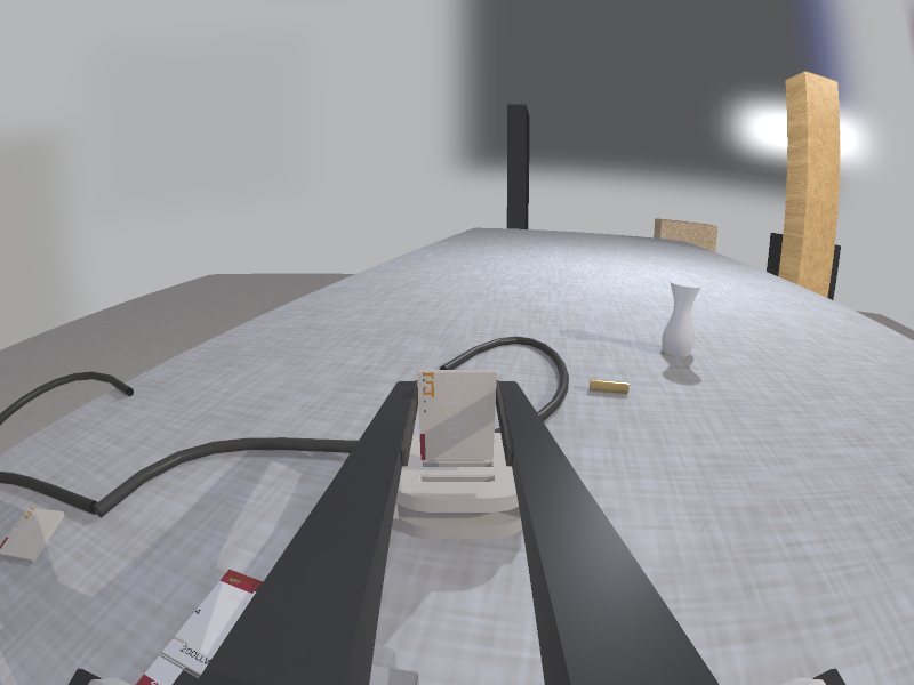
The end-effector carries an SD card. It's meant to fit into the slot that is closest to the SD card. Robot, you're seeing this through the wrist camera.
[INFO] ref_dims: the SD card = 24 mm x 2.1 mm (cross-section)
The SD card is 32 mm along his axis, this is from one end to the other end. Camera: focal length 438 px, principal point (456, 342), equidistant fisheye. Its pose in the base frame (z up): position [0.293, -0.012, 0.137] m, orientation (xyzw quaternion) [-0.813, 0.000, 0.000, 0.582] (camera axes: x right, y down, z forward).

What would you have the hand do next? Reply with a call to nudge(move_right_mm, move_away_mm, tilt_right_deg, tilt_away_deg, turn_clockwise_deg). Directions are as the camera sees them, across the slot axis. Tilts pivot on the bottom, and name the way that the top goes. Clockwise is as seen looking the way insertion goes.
nudge(0.0, -0.2, 0, 0, 0)
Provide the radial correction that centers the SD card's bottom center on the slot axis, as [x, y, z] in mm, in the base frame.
[0.0, -0.2, 0.0]
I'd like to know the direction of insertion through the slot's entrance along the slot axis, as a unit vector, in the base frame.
[0.00, 0.00, -1.00]
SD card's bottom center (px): (457, 459)
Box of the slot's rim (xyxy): [420, 475, 493, 480]
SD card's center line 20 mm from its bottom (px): (457, 406)
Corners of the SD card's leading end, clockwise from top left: (421, 457), (492, 457), (493, 460), (421, 460)
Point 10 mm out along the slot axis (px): (457, 454)
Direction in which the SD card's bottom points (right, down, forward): [0.00, 0.95, 0.32]
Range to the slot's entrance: 15.3 cm
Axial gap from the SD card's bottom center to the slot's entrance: 7.9 mm
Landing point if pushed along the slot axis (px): (457, 477)
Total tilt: 0 deg
